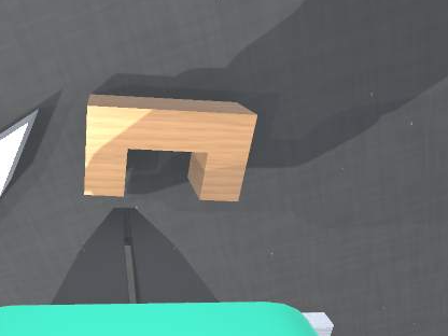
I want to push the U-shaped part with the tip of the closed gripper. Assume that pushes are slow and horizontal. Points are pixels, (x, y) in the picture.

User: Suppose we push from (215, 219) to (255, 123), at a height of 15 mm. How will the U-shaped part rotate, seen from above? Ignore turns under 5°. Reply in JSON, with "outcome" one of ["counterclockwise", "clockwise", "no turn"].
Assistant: {"outcome": "counterclockwise"}
